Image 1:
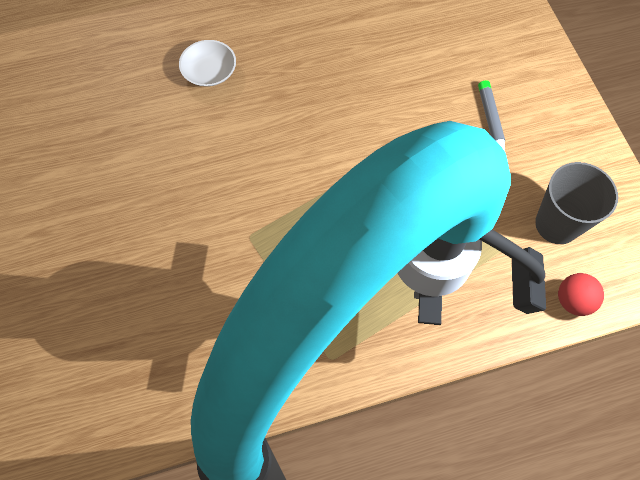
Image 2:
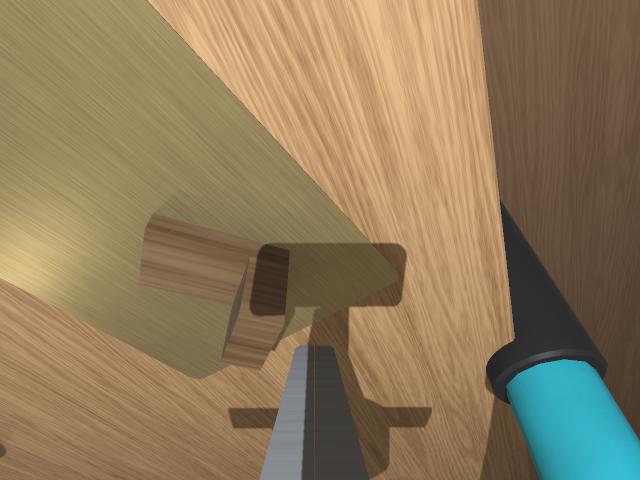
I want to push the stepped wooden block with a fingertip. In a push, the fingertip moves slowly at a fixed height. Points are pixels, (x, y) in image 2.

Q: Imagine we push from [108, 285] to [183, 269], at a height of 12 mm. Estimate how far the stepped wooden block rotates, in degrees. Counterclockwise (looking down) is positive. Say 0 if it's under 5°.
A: -9
